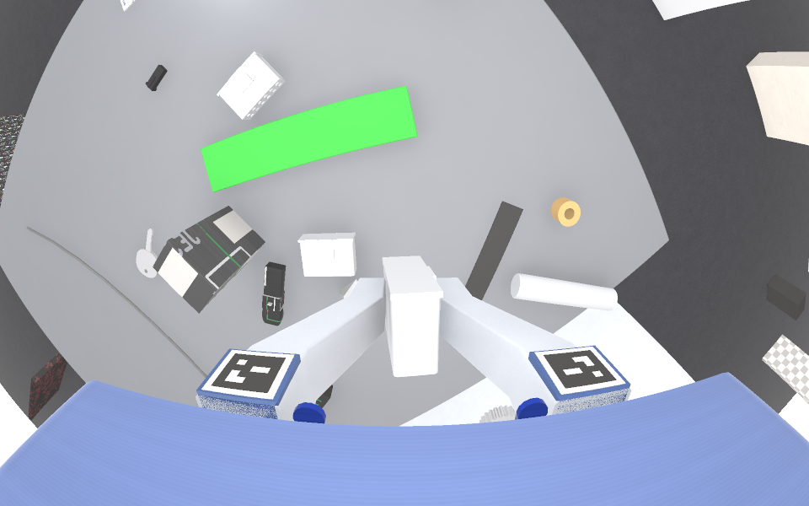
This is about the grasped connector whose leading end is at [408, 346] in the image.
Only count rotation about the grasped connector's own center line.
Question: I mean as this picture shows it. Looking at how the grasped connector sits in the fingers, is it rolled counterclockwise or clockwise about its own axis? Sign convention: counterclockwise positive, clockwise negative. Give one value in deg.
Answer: 6
